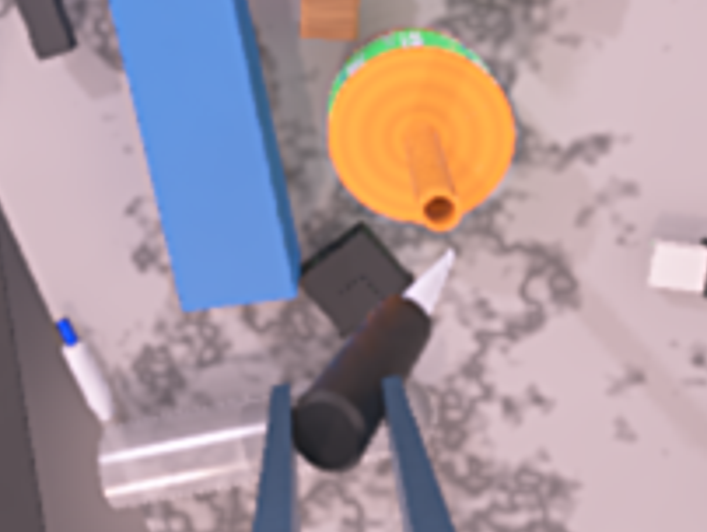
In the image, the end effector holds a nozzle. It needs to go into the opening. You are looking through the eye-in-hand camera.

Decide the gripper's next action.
Tilt the nozzle's back end 12° right and 16° to the far side, pivoting on its tip. Move the nozzle 4 mm to the near side. Then push it straight in.

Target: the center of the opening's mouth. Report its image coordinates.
(439, 211)

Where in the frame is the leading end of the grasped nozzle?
(452, 253)

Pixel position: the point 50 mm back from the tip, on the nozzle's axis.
(408, 316)

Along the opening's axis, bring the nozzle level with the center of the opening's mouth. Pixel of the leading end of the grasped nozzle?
(444, 224)

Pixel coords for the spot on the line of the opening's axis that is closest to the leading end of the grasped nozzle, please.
(447, 239)

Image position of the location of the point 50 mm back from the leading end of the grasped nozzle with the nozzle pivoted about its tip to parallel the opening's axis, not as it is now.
(485, 378)
